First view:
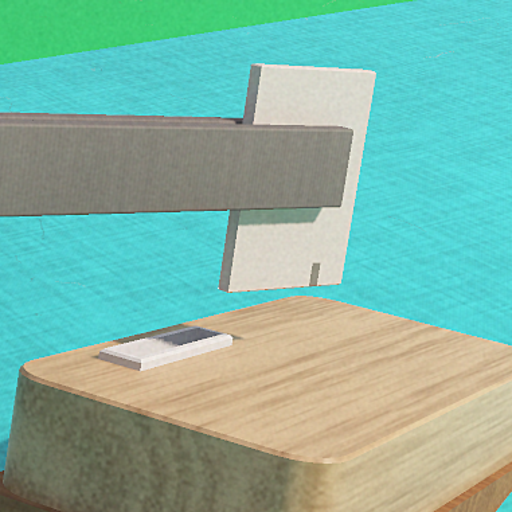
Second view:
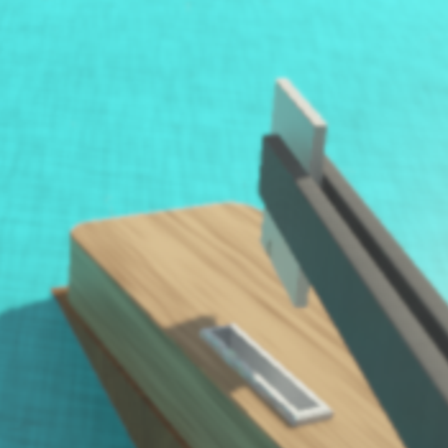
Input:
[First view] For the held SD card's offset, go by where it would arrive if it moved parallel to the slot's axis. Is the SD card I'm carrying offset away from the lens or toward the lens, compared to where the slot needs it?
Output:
It's offset away from the lens.
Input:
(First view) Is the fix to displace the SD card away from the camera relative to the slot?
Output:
No
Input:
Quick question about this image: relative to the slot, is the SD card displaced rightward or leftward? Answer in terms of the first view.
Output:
It's displaced rightward.
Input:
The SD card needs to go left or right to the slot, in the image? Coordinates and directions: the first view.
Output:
Left
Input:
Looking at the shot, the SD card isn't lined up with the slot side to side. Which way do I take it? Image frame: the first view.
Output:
Left
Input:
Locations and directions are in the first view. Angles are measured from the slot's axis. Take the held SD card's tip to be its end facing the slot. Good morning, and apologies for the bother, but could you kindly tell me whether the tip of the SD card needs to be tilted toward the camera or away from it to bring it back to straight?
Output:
Toward
